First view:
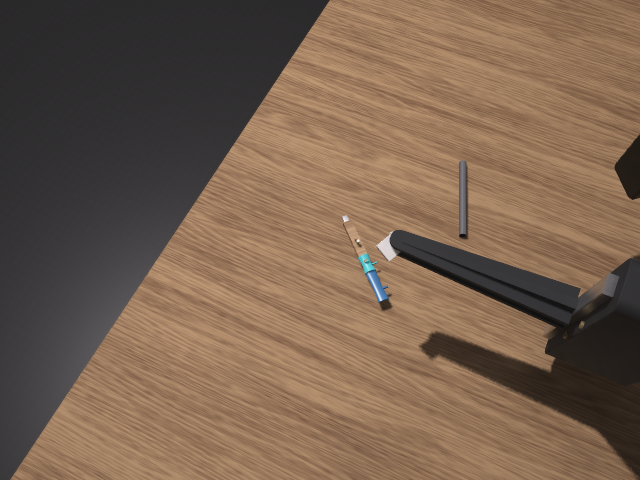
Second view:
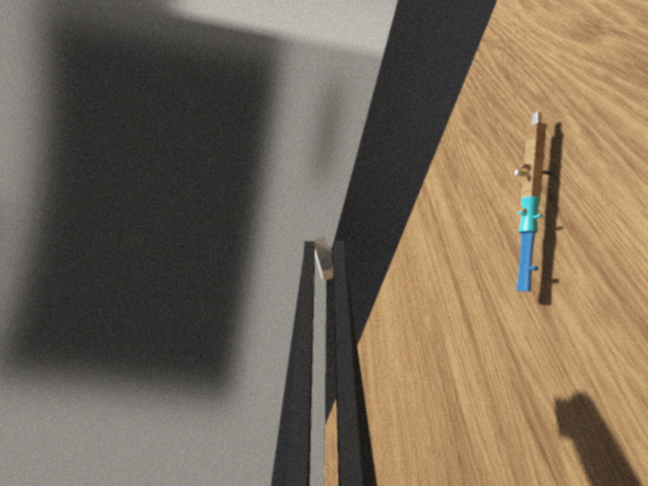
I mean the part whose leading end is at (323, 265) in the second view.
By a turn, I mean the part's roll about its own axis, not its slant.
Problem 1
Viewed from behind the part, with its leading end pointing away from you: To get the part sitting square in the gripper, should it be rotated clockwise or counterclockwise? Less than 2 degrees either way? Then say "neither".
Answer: Clockwise
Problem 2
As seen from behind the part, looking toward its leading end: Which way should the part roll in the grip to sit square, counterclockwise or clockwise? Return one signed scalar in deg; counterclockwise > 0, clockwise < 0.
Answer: -16
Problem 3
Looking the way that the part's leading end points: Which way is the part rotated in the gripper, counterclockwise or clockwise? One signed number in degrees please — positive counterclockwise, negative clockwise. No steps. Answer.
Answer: +16
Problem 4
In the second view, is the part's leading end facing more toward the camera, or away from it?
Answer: Away
